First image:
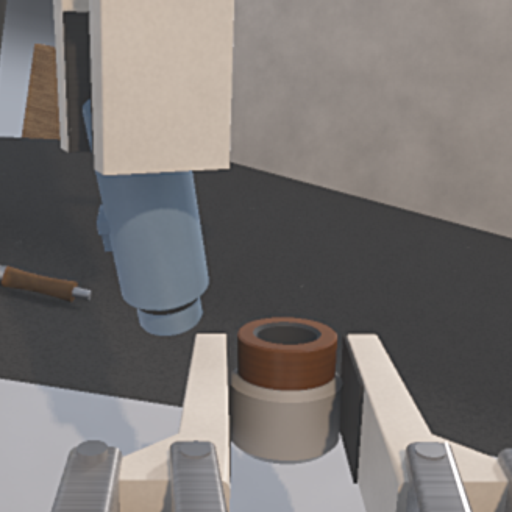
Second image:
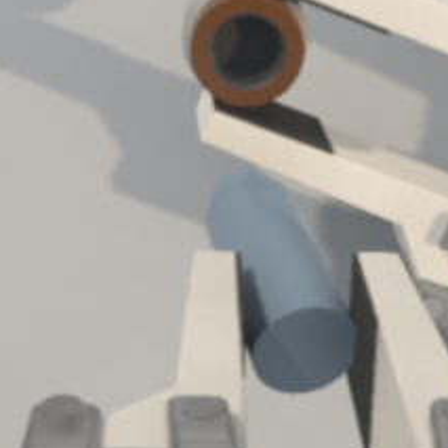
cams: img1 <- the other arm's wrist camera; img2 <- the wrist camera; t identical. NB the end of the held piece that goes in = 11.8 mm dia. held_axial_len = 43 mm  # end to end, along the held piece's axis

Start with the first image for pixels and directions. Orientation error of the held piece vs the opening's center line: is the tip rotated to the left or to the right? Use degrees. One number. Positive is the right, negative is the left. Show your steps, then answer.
Tip at [171, 318]
20 mm back along its center line: [154, 224]
If it were straight, that would be at [170, 213]
The difference has a component of 14.2 px to the left
At about 5.6 px/mm, that's 14.2 / 5.6 = 2.5 mm
Its back end leans asin(2.5 / 20) = 7° that way, so its tip points to the right
So: 7

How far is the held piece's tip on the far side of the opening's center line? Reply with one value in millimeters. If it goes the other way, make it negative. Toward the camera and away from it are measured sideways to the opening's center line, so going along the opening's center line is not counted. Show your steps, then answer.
The first image: tip at [171, 318], opening at [287, 332]
The second image: tip at [242, 194], opening at [247, 51]
Let g be the gap along the axis, d the offset away from the first image's camera, and s the offset to the right in the first image
s ≈ -22.5 mm
In the first image it looks 2.0 mm out along the axis: 0.94 g + 0.34 d + 0.02 s = 2.0
In the second image it looks -4.6 mm across the axis (right is positive): -0.85 d + 0.53 s = -4.6
Solving: g = 5.7 mm, d = -8.6 mm
So: -8.6

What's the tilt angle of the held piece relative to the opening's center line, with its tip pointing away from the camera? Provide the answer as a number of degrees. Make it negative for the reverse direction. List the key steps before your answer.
If it were straight, the held piece would be seen about 71° from end-on
It's seen about 57° from end-on
Its back end leans 71 - 57 = 14° nearer to the camera, so its tip points further from the camera
So: 14
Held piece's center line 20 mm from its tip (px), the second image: [269, 261]
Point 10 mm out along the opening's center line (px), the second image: [249, 65]
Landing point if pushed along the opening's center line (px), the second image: [241, 184]
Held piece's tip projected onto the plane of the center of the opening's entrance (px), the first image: [171, 346]
